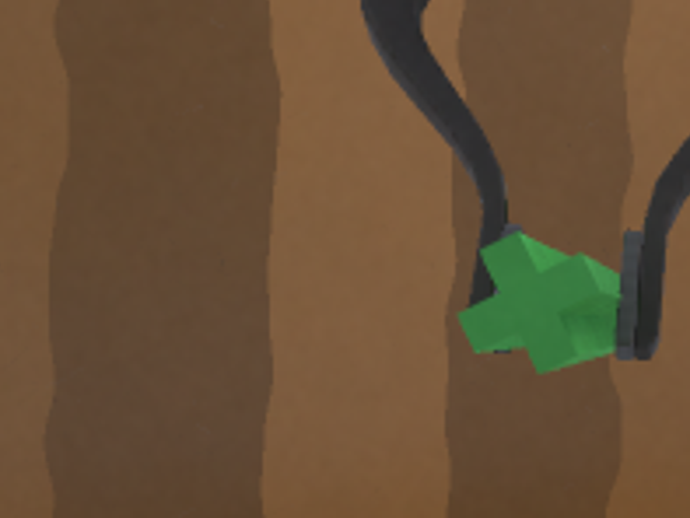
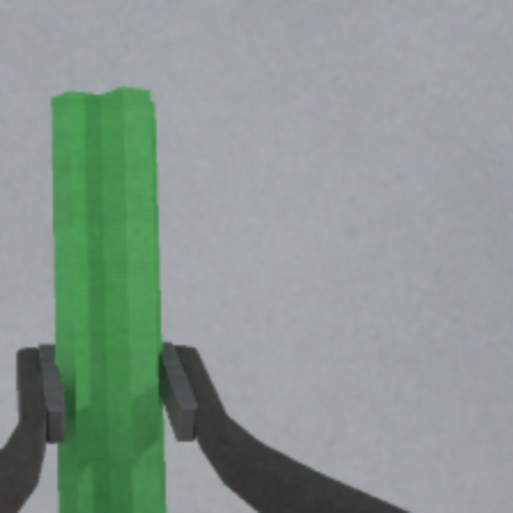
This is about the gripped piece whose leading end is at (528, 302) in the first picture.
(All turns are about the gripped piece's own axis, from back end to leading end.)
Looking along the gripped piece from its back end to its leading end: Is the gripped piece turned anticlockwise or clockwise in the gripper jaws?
Clockwise
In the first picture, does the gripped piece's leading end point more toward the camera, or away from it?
Toward
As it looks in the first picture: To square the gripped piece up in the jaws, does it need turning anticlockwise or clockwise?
Clockwise
